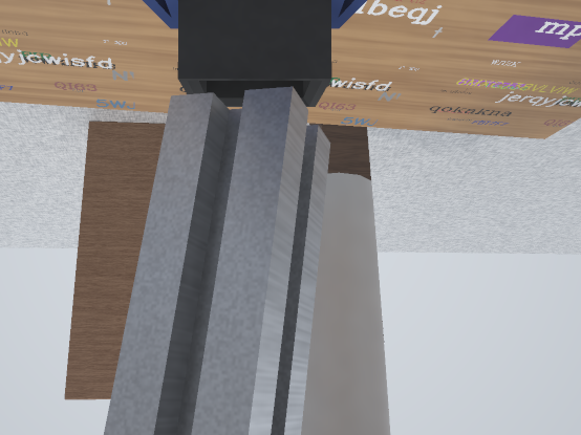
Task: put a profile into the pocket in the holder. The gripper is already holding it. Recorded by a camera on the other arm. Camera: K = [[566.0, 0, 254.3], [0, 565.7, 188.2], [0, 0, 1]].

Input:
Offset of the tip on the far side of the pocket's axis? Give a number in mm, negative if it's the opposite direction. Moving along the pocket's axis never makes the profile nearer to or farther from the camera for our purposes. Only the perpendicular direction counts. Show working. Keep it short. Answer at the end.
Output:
Tip at (254, 120), pocket at (254, 94)
Gap along the axis ≈ 7.6 mm
Pushed straight in, it lands at (254, 74)
Its miss has a component of 20.3 px closer to the camera
Scale that way ≈ 1.25 px/mm
Offset = 20.3 / 1.25 = 16.2 mm
Answer: -16.2
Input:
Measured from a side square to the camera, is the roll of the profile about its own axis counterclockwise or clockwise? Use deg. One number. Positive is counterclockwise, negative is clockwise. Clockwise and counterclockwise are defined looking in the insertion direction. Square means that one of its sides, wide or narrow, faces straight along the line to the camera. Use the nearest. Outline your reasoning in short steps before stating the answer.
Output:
Across its tip, its midline runs from (201, 123) to (313, 117)
Square to the camera, that would run from (193, 111) to (315, 129)
So it's rolled about 26° counterclockwise
Answer: 26
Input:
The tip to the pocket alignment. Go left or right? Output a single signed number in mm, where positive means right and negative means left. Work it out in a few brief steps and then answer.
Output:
Tip at (254, 120), pocket at (254, 94)
Gap along the axis ≈ 7.6 mm
Pushed straight in, it lands at (254, 74)
Its miss has a component of 0.0 px left
Scale that way ≈ 5.63 px/mm
Offset = 0.0 / 5.63 = 0.0 mm
Answer: 0.0
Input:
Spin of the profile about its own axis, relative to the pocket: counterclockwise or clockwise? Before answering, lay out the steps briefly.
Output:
Across its tip, its midline runs from (201, 123) to (313, 117)
Matched to the pocket, that would run from (194, 112) to (315, 128)
So it's rolled about 24° counterclockwise
Answer: Counterclockwise
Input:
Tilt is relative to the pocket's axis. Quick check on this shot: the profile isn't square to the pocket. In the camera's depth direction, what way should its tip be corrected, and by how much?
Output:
Toward the camera, 15°
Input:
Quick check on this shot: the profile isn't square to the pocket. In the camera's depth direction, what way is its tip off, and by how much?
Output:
Away from the camera, 15°
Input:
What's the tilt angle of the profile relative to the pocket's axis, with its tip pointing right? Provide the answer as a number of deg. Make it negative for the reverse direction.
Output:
8
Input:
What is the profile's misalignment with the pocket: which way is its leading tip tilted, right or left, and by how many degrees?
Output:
Right, 8 degrees
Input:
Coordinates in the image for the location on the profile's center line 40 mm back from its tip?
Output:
(217, 377)
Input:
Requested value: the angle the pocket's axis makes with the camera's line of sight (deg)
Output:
78°
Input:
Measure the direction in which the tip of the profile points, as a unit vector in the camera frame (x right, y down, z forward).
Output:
[0.13, -0.94, 0.30]
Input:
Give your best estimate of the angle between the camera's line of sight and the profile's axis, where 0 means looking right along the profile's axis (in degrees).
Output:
66°
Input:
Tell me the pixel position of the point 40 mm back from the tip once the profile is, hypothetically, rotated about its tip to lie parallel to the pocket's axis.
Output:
(254, 369)
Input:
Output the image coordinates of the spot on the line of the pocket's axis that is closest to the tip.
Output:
(254, 134)
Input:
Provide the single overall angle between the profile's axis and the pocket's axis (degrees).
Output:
17°
